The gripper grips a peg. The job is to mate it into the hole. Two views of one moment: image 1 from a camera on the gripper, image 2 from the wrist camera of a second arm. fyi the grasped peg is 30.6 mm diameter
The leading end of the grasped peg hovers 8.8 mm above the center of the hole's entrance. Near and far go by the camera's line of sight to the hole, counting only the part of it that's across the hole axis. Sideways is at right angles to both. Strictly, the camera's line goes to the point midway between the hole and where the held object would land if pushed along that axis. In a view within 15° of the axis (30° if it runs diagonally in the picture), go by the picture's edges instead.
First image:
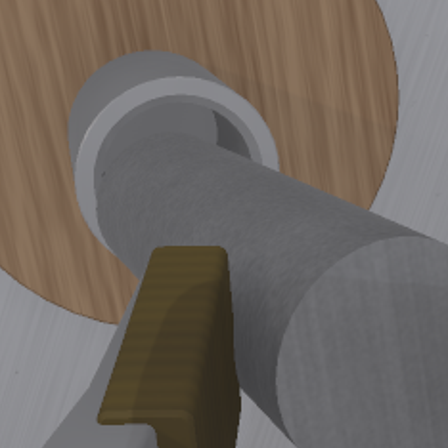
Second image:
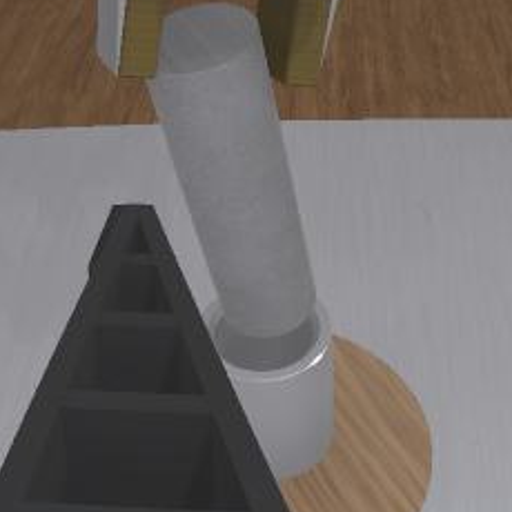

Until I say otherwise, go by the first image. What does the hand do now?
Swing the peg's tail end 9 deg left, pivoting on its tip. Shift the peg 4.6 mm right and 1.7 mm toward the camera. Then guide it straight in.
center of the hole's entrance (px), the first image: (180, 177)
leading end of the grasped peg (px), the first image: (170, 204)
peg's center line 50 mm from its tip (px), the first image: (250, 259)
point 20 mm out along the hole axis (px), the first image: (193, 199)
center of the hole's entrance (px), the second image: (263, 328)
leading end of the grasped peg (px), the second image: (269, 299)
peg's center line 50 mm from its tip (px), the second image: (238, 187)
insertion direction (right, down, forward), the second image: [0.03, 0.73, 0.68]
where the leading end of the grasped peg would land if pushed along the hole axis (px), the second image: (270, 318)
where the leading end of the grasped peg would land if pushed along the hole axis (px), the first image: (165, 194)
